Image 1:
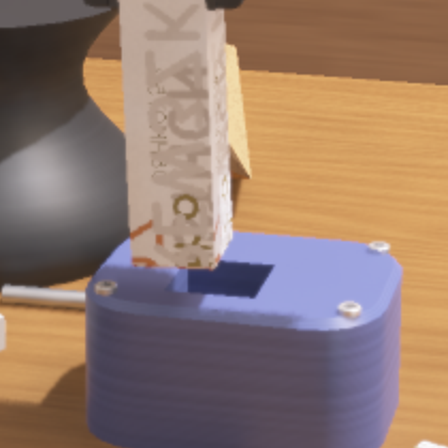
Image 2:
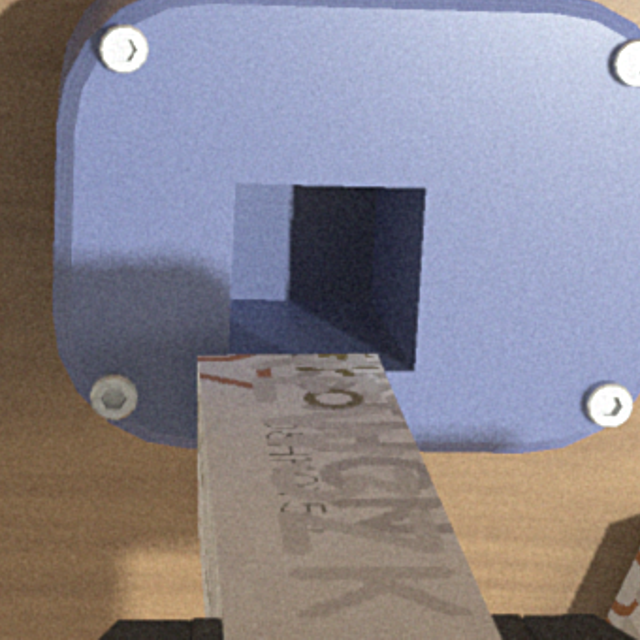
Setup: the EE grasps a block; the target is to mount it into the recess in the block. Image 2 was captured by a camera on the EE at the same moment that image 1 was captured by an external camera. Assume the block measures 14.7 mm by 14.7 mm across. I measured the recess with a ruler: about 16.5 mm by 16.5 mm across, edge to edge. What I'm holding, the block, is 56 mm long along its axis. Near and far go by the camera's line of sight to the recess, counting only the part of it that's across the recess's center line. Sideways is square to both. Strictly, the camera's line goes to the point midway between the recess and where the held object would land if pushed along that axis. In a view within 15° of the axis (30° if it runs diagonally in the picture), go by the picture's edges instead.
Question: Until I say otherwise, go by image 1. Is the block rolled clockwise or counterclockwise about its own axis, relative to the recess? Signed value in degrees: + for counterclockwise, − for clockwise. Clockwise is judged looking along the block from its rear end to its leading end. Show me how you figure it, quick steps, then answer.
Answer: Across its leading end, its midline runs from (144, 252) to (220, 255)
Matched to the recess, that would run from (145, 252) to (220, 255)
So it's rolled about 2° counterclockwise
=> 2
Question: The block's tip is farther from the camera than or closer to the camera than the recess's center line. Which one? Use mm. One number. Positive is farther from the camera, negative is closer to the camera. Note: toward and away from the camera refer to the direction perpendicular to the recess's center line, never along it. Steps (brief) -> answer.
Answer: Image 1: leading end at (182, 253), recess at (220, 277)
Image 2: leading end at (286, 437), recess at (326, 278)
Let g be the gap along the axis, d the offset away from image 1's camera, and s the offset to the right in image 1
s ≈ -6.7 mm
In image 1 it looks 4.1 mm out along the axis: 0.93 g + 0.37 d = 4.1
In image 2 it looks 9.8 mm out along the axis: 0.29 g - 0.92 d + 0.27 s = 9.8
Solving: g = 8.4 mm, d = -10.0 mm
=> -10.0
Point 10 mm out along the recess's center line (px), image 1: (220, 225)
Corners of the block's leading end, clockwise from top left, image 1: (153, 238), (228, 241), (212, 269), (135, 266)
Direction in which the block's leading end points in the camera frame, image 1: [0.02, 0.98, 0.22]
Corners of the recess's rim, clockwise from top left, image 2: (235, 183), (426, 187), (414, 371), (227, 368)
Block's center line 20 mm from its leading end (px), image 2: (309, 538)
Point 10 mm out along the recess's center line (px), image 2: (344, 310)
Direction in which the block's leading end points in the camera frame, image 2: [-0.01, -0.18, 0.98]
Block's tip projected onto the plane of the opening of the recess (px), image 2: (274, 403)
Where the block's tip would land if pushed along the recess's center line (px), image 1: (182, 299)
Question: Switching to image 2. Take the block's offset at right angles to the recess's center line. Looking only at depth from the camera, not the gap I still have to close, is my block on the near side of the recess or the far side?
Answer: It's on the far side.
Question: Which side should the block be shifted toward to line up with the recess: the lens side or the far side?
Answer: the lens side
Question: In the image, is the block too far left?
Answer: Yes
